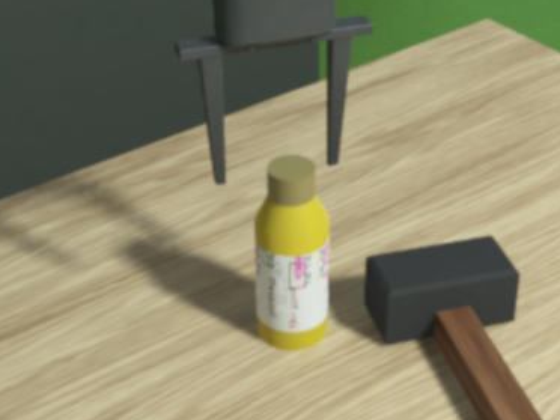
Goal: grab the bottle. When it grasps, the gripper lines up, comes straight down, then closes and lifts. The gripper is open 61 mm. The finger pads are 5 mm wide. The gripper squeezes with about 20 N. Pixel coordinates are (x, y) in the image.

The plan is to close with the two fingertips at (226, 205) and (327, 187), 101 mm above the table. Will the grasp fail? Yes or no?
No
